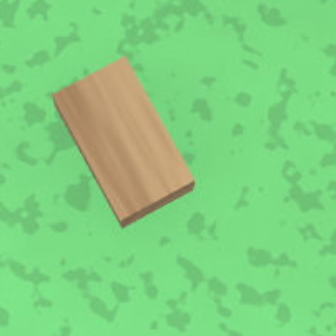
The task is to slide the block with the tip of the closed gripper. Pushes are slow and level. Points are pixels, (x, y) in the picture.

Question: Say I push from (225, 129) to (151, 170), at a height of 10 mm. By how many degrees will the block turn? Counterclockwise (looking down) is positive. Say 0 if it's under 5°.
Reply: -43
